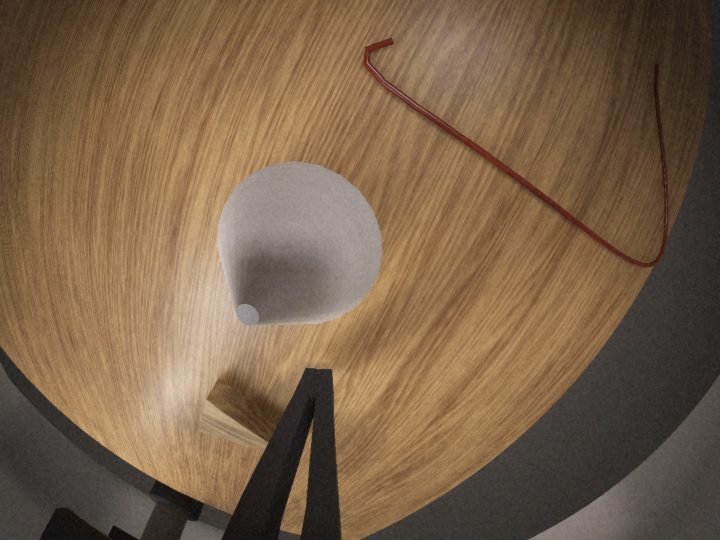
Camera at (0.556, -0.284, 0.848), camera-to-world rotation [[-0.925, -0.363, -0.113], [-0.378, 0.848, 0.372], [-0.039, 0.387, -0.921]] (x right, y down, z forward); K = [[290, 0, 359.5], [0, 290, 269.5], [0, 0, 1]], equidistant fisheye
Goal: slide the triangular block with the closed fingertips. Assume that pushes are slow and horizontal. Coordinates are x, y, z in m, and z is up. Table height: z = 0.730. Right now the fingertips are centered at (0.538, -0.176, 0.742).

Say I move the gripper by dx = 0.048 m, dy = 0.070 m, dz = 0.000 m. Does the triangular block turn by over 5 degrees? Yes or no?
Yes
